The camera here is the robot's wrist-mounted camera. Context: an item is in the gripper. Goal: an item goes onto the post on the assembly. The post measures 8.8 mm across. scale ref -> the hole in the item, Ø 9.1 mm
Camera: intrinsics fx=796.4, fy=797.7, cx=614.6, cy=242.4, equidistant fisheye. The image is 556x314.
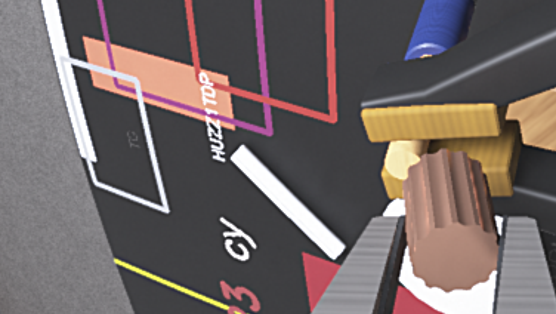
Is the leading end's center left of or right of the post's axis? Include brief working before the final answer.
Leading end at (444, 184), post at (403, 165)
Gap along the axis ≈ 13.0 mm
Pushed straight on, it lands at (453, 143)
Its miss has a component of 42.9 px right
Scale that way ≈ 4.48 px/mm
Offset = 42.9 / 4.48 = 9.6 mm
So: Right
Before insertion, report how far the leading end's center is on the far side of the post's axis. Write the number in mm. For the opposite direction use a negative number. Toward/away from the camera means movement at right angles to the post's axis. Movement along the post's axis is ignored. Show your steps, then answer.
Leading end at (444, 184), post at (403, 165)
Gap along the axis ≈ 13.0 mm
Pushed straight on, it lands at (453, 143)
Its miss has a component of 32.2 px closer to the camera
Scale that way ≈ 3.4 px/mm
Offset = 32.2 / 3.4 = 9.5 mm
So: -9.5
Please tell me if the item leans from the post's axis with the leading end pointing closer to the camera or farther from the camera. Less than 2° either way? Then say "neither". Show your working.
Leading end at (444, 184)
20 mm back along its center line: (454, 248)
If it were straight, that would be at (430, 255)
The difference has a component of 9.4 px closer to the camera
At about 3.58 px/mm, that's 9.4 / 3.58 = 2.6 mm
Its back end leans asin(2.6 / 20) = 7° that way, so its leading end points farther from the camera
So: Farther
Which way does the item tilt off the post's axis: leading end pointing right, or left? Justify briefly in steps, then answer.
Leading end at (444, 184)
20 mm back along its center line: (454, 248)
If it were straight, that would be at (430, 255)
The difference has a component of 21.5 px right
At about 5.29 px/mm, that's 21.5 / 5.29 = 4.1 mm
Its back end leans asin(4.1 / 20) = 12° that way, so its leading end points left
So: Left
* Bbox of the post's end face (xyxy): [385, 150, 422, 179]
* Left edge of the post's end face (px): (385, 161)
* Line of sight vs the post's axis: 43°
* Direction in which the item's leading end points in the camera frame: [-0.25, -0.66, 0.71]
